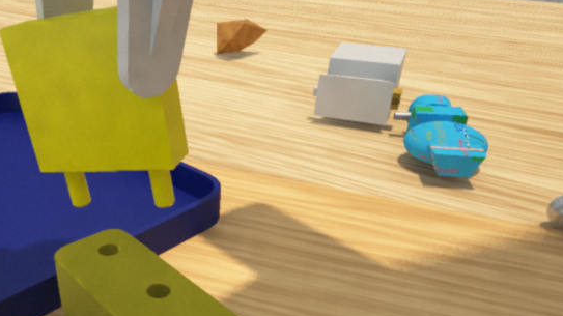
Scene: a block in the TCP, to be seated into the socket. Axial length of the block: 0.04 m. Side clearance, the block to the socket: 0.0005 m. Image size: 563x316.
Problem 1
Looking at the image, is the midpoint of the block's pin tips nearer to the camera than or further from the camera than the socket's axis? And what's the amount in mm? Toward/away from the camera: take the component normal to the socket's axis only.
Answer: Further, 2 mm

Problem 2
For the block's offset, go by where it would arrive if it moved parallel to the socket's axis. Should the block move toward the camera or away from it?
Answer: toward

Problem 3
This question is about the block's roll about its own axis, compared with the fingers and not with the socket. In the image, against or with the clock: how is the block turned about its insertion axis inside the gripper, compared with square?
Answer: against the clock

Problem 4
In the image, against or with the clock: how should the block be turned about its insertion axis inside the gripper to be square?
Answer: with the clock

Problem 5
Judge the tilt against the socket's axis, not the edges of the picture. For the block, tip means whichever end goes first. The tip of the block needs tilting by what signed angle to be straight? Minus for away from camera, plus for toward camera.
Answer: -7°

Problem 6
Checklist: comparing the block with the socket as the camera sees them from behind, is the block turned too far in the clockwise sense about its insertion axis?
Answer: No

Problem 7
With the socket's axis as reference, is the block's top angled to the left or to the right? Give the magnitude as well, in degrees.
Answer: Left, 9 deg

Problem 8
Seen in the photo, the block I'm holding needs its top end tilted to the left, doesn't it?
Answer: No

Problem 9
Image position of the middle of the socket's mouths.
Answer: (132, 268)

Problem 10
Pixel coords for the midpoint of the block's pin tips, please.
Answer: (122, 204)

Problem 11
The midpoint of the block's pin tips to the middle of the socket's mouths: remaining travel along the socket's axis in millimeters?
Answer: 17 mm

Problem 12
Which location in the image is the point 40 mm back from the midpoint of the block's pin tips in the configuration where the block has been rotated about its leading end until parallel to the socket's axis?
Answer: (110, 16)

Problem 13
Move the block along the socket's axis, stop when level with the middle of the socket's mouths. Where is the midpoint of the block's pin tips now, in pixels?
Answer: (126, 264)

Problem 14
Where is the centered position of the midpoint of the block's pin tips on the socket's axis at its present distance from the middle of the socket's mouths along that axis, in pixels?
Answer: (128, 208)
